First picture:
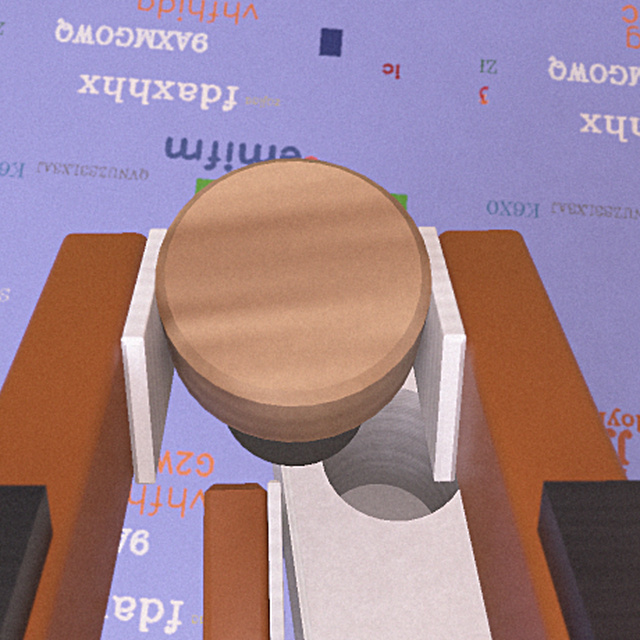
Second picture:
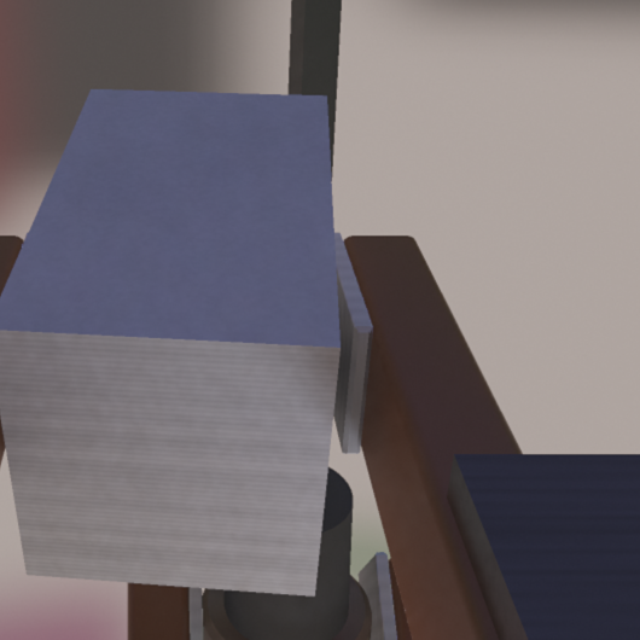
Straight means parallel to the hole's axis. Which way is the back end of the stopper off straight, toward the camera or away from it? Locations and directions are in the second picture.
Toward the camera, by 8°.
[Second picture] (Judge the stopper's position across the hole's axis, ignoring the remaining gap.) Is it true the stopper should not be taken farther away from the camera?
Yes
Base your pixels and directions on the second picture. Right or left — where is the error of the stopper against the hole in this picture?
Right
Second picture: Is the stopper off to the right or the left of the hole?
It's off to the right.
